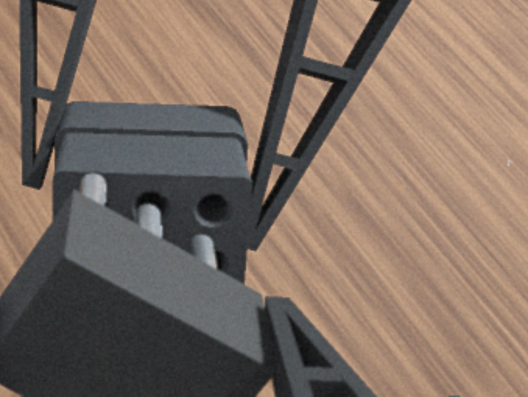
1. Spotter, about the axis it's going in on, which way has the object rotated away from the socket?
Clockwise
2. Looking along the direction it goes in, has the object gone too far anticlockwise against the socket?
No
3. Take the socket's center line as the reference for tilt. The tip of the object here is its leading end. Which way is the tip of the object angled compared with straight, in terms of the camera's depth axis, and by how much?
Toward the camera, 1.9°
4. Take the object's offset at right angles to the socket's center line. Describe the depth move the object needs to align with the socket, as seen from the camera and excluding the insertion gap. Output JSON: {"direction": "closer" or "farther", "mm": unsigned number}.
{"direction": "farther", "mm": 2.2}
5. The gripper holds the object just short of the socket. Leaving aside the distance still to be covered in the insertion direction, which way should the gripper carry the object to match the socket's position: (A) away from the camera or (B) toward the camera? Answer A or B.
A
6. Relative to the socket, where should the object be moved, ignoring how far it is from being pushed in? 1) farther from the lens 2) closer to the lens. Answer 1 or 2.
1
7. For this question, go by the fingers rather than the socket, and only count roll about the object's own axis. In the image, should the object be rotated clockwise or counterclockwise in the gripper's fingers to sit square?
counterclockwise
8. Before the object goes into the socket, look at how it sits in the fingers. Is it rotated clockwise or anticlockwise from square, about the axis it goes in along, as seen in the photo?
It's rotated clockwise from square.
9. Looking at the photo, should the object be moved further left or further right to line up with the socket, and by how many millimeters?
Further right, 3.8 mm
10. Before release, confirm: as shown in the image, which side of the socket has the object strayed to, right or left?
Left
